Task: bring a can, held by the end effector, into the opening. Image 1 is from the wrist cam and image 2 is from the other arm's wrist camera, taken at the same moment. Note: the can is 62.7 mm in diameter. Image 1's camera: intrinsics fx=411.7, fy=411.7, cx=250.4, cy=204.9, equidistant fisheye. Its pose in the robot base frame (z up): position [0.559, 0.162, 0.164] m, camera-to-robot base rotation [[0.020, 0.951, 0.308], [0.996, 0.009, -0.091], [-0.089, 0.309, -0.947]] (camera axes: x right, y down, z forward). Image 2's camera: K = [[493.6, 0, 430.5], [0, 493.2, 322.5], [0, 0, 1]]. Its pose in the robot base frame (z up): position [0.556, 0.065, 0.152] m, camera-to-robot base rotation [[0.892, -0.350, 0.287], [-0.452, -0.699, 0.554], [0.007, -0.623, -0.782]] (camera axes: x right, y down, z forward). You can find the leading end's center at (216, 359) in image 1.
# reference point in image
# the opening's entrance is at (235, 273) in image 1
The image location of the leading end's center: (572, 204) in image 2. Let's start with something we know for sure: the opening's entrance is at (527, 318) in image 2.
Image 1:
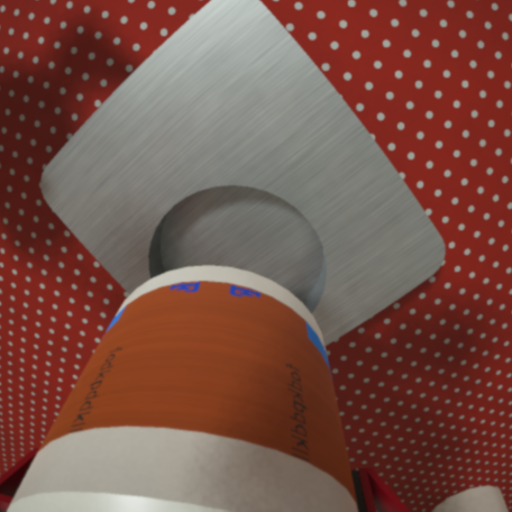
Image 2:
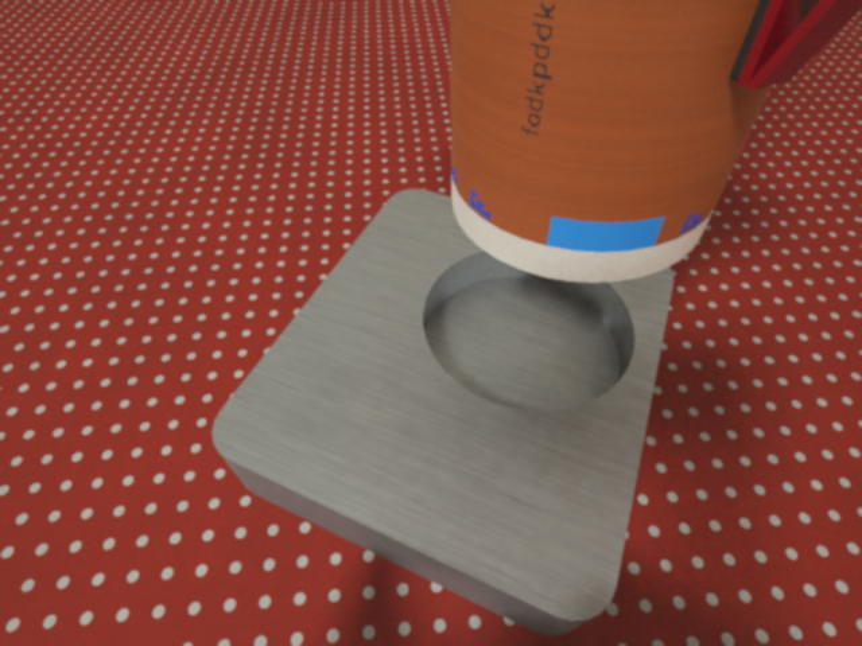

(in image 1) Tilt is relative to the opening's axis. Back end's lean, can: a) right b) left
a
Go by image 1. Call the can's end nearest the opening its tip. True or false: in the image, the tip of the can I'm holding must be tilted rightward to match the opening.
True
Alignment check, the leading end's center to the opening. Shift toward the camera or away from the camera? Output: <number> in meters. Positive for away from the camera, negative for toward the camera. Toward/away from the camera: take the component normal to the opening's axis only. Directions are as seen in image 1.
-0.0053
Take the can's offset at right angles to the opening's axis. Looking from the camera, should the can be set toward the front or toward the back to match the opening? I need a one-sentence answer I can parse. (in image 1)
It should be set toward the front.
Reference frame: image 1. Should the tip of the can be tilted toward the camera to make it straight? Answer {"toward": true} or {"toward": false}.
{"toward": true}
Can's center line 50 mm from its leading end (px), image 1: (193, 504)
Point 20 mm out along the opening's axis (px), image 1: (228, 300)
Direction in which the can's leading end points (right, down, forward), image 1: [0.03, -0.29, 0.96]
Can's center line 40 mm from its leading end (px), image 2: (606, 36)
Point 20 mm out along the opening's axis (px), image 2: (538, 275)
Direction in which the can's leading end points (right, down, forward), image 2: [0.04, 0.66, 0.75]
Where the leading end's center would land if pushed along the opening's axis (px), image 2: (541, 313)
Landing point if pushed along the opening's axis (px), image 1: (235, 285)
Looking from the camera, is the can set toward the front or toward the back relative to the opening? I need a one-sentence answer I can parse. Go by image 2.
It is set toward the back.
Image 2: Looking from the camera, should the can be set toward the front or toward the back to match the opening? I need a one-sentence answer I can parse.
It should be set toward the front.
